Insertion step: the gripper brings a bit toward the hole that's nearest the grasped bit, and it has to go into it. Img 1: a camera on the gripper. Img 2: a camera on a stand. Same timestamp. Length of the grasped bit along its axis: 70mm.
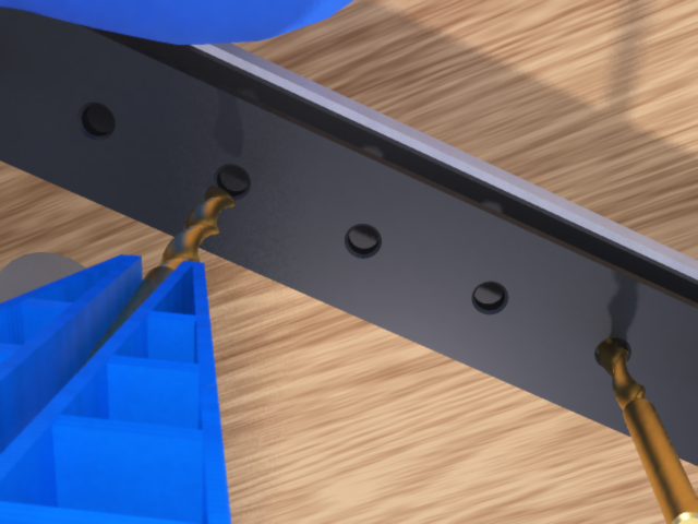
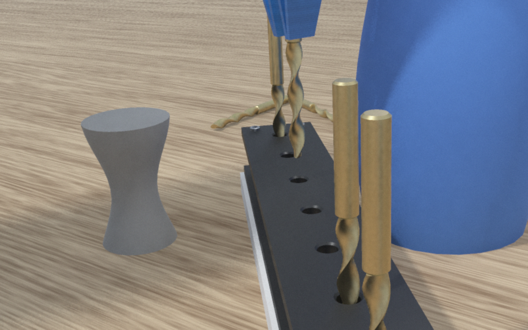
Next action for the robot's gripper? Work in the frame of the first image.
It's lined up and straight, so slide it straight in.
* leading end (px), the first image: (221, 196)
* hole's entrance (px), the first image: (231, 182)
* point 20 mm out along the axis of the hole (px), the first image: (208, 218)
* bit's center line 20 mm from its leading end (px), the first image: (196, 236)
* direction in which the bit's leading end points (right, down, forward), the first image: [0.06, -0.37, 0.93]
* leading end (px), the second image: (297, 155)
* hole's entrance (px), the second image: (298, 179)
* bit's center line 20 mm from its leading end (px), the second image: (295, 98)
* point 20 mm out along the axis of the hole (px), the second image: (296, 123)
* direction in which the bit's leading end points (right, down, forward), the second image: [0.05, 0.94, 0.33]
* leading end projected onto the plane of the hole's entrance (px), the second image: (298, 179)
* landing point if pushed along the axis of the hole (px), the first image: (231, 182)
